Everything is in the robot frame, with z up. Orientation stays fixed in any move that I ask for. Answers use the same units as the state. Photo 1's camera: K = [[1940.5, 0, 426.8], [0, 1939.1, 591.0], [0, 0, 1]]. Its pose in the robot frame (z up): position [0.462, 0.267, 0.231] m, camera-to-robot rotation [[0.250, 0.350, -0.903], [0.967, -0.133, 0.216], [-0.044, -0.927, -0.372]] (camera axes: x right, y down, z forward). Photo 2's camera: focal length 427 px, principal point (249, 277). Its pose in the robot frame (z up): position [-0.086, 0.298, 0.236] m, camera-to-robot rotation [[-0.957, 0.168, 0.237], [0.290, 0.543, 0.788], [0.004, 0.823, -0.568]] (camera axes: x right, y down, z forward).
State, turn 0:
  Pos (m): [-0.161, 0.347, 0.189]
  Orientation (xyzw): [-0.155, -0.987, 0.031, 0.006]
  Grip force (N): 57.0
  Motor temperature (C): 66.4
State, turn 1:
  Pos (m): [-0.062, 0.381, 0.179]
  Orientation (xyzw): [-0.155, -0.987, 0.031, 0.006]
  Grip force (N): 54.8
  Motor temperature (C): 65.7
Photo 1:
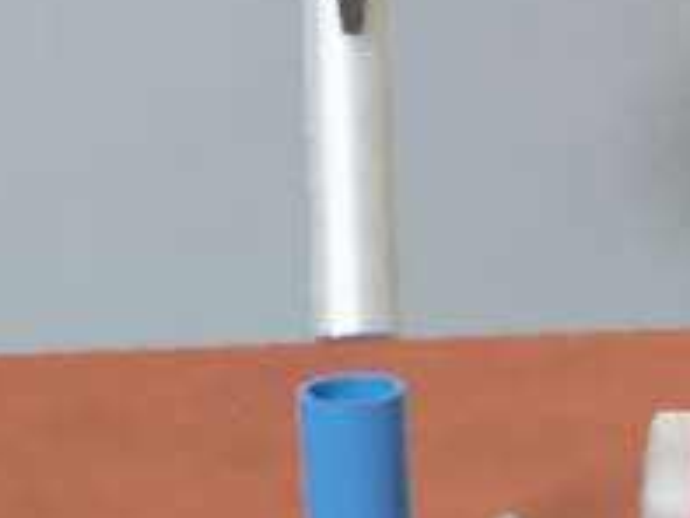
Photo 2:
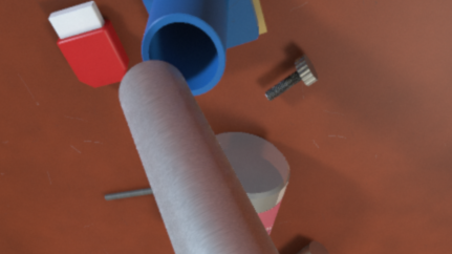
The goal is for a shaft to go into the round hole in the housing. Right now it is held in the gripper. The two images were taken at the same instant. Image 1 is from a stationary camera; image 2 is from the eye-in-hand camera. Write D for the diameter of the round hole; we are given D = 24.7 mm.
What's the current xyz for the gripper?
[-0.062, 0.381, 0.179]
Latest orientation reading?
[-0.155, -0.987, 0.031, 0.006]
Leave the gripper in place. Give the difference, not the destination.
[0.000, 0.000, 0.000]
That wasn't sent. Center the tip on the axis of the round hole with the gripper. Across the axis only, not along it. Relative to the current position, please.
[-0.010, -0.001, 0.000]
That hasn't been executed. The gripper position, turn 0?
[-0.161, 0.347, 0.189]
